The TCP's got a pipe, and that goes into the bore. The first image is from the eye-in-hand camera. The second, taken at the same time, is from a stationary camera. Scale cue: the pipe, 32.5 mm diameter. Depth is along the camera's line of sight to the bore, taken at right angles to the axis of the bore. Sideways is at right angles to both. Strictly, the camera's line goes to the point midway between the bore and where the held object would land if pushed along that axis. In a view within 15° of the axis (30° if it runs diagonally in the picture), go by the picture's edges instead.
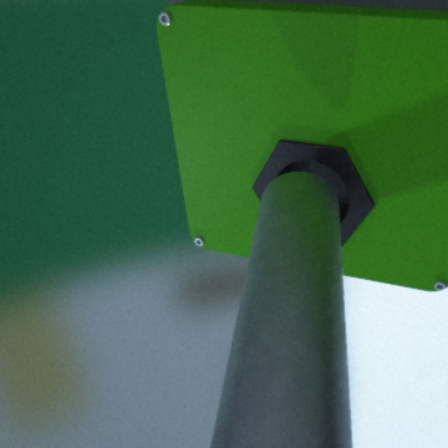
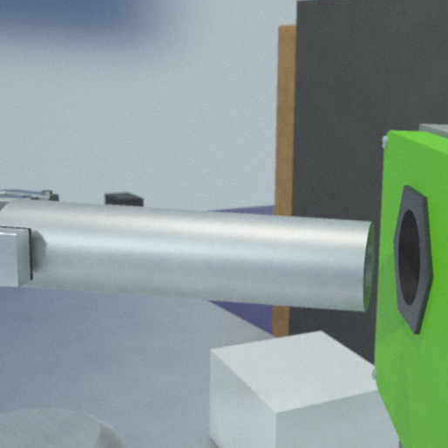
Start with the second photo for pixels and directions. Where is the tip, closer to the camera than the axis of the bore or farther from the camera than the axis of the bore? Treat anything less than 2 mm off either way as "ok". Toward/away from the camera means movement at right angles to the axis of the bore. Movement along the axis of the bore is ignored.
ok
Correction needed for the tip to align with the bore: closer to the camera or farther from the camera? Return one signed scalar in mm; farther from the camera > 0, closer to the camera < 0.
-0.8
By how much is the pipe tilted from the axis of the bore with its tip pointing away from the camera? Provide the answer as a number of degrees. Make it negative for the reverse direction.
-17
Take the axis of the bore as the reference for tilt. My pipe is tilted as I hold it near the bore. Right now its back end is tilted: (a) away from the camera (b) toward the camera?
a
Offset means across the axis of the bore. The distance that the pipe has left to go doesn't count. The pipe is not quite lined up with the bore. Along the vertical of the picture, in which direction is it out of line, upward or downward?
Downward
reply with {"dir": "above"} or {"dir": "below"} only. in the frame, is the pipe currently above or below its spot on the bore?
{"dir": "below"}
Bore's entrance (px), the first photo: [310, 197]
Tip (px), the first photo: [299, 206]
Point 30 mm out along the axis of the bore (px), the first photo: [287, 232]
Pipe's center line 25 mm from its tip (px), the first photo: [297, 240]
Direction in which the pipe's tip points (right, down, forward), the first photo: [0.00, -0.53, 0.85]
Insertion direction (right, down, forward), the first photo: [0.29, -0.50, 0.81]
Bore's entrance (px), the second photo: [408, 257]
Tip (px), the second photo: [369, 266]
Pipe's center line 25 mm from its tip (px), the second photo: [301, 261]
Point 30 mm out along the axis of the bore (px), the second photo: [327, 257]
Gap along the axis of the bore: 14.6 mm
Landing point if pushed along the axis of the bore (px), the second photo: [408, 266]
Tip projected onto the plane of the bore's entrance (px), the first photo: [310, 190]
